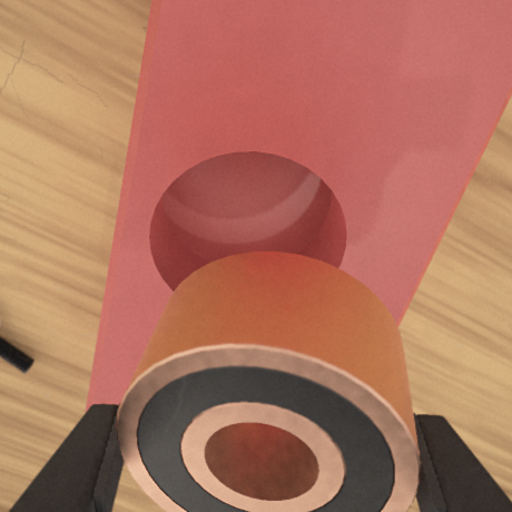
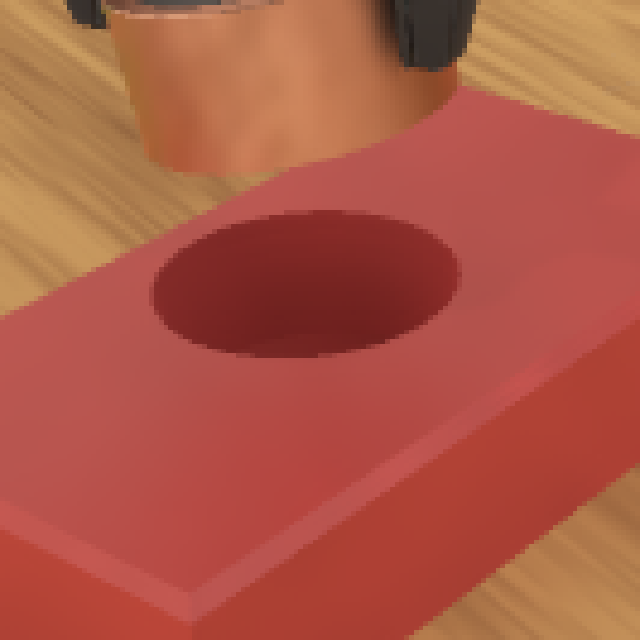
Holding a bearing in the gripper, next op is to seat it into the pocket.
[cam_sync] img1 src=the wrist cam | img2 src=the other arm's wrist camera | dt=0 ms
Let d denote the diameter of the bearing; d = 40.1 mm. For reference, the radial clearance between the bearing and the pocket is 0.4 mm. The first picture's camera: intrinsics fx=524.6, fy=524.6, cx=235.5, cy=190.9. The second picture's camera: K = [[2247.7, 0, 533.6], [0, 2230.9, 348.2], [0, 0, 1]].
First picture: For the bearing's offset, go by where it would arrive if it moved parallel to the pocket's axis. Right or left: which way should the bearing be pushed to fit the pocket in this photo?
It should be pushed to the left.
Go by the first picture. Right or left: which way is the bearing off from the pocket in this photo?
It's off to the right.
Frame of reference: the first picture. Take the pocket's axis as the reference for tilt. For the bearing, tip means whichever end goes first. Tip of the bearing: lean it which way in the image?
Left
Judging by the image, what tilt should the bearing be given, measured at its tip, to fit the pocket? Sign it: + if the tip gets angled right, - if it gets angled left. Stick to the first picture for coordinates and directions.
-10°
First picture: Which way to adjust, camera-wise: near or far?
Near.
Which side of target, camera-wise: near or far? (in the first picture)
Far.
